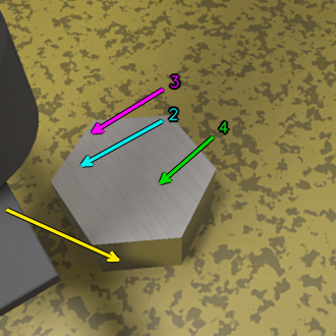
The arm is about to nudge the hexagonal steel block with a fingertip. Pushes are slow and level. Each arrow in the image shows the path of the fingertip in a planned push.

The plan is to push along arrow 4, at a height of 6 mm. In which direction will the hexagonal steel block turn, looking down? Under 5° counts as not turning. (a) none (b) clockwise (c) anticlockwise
a
